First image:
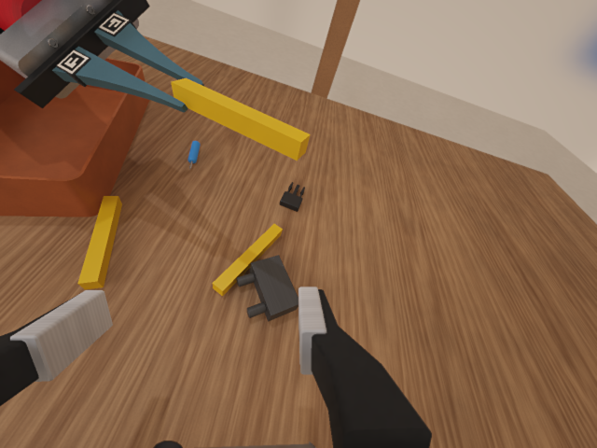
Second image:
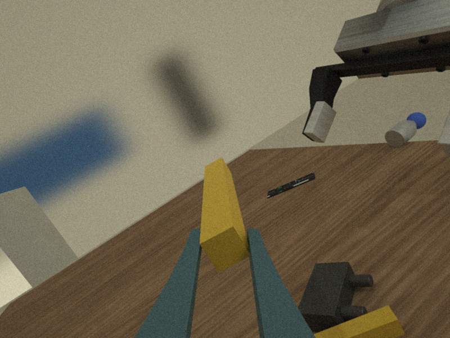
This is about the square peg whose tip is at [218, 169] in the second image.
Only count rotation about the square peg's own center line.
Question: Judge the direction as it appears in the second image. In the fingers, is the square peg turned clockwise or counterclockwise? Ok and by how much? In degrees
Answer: 29 degrees counterclockwise
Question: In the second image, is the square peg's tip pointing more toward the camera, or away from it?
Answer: away
